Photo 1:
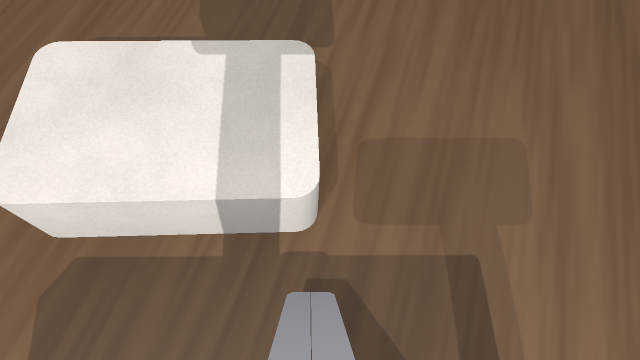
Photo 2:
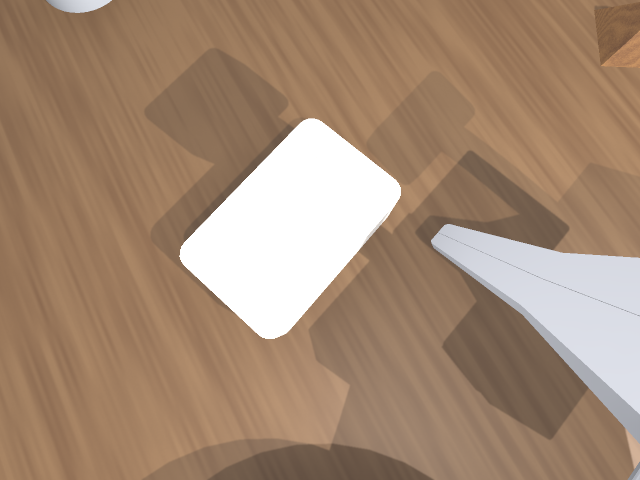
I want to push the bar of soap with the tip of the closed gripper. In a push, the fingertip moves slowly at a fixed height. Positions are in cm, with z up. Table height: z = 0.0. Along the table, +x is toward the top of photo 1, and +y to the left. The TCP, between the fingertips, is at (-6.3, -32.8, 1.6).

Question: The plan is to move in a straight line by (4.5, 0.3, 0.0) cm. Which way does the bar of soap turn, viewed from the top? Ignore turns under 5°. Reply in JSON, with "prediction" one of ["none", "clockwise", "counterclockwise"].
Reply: {"prediction": "counterclockwise"}

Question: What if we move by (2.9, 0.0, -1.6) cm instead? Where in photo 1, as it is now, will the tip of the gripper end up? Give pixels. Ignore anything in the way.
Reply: (311, 218)

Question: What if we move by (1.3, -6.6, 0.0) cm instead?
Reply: (535, 251)

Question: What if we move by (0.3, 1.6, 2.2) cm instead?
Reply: (241, 265)

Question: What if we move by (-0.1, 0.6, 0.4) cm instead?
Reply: (289, 295)
